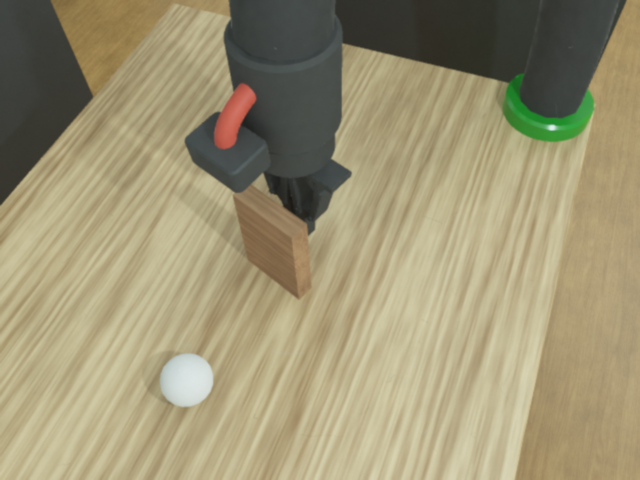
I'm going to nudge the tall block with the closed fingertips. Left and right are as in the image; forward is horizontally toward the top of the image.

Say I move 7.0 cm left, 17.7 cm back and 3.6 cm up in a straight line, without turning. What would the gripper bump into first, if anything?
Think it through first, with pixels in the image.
Path of the gripper's tip: [300, 227] to [194, 405]
Height above the table: 1.3 cm to 4.9 cm
After 2.7 cm, a finger hits the tall block at [296, 241].
Answer: The tall block
